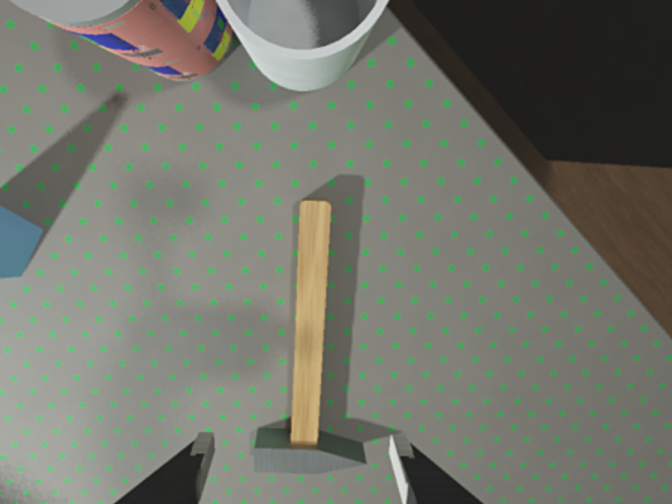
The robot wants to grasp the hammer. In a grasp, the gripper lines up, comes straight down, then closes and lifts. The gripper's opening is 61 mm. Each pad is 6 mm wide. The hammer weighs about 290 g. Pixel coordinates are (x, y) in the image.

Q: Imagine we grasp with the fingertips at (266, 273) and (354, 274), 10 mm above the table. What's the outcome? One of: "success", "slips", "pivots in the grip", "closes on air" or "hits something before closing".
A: pivots in the grip
